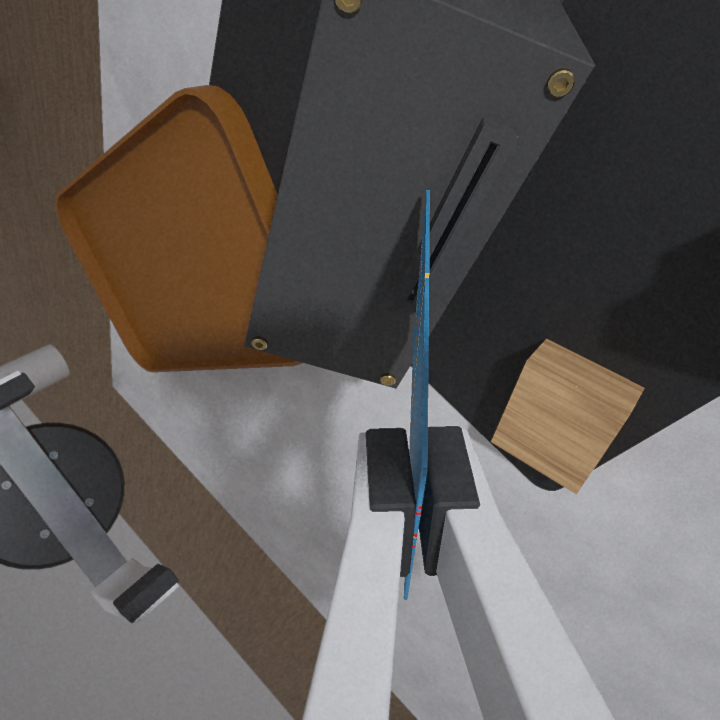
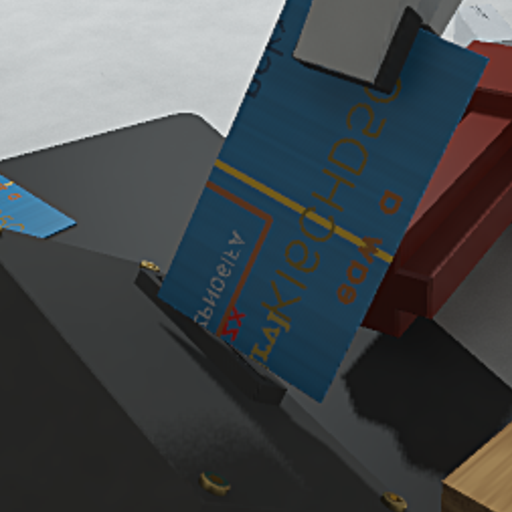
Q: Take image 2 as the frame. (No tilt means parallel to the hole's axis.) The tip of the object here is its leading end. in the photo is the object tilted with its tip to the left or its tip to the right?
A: right

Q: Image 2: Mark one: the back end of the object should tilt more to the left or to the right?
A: right

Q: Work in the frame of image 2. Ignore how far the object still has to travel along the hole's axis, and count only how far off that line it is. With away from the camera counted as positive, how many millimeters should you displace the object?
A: 12 mm

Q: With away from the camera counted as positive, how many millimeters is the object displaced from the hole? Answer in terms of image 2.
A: -12 mm

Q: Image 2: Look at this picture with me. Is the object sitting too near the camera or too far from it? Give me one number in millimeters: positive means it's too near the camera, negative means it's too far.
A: +12 mm

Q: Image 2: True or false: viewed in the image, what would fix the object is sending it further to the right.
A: False
